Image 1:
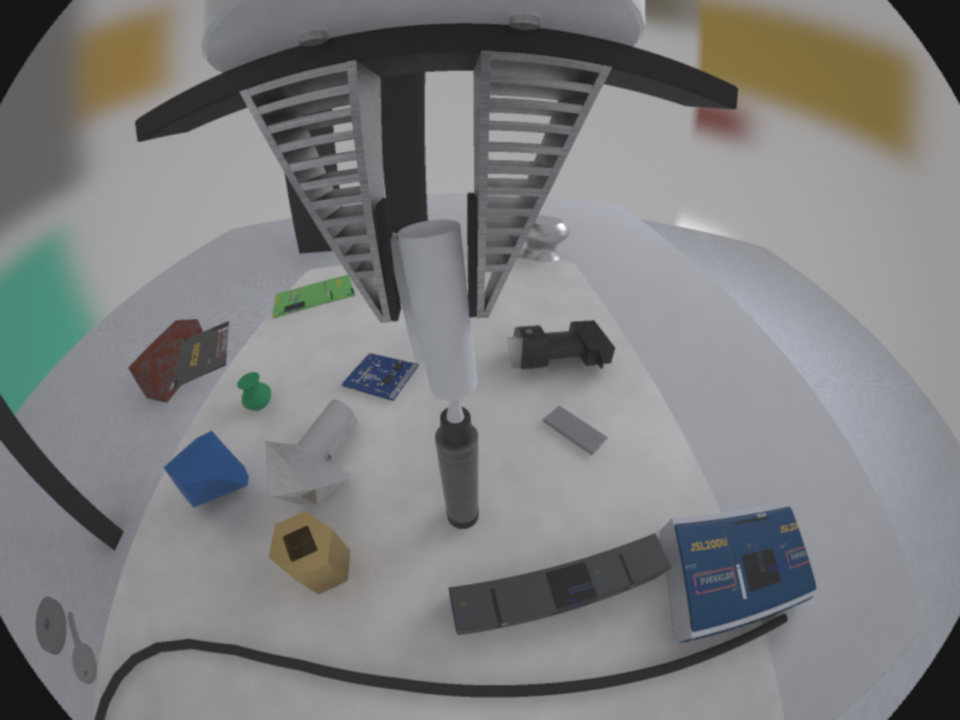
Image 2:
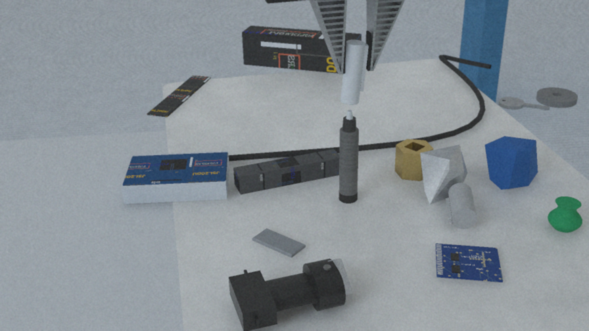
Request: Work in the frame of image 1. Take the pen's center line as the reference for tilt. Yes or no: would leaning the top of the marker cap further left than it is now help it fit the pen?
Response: no
